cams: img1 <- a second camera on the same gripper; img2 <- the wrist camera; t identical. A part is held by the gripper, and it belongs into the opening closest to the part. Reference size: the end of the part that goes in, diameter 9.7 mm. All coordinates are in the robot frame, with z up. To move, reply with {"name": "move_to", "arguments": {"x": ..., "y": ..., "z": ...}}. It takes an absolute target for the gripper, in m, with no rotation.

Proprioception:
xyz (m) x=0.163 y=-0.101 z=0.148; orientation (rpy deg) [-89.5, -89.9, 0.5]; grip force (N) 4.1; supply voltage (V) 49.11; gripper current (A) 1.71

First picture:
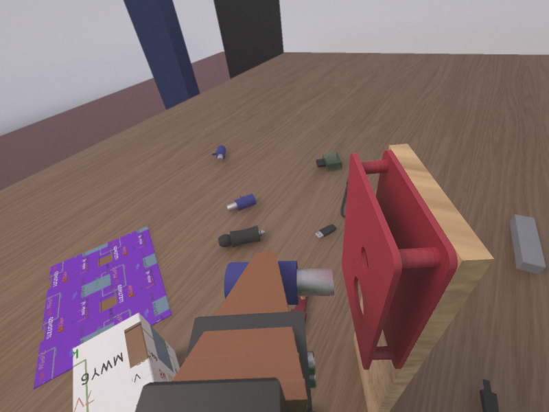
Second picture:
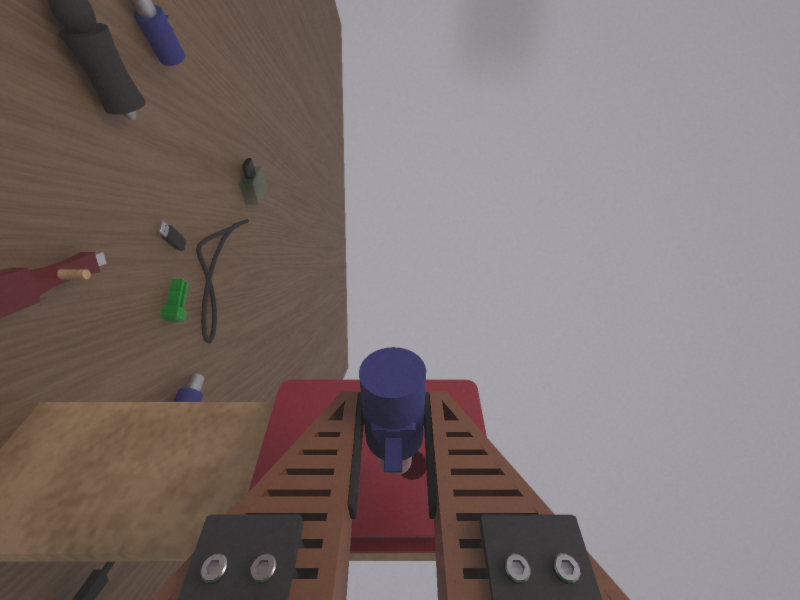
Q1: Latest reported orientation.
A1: [-89.5, -89.9, 0.5]
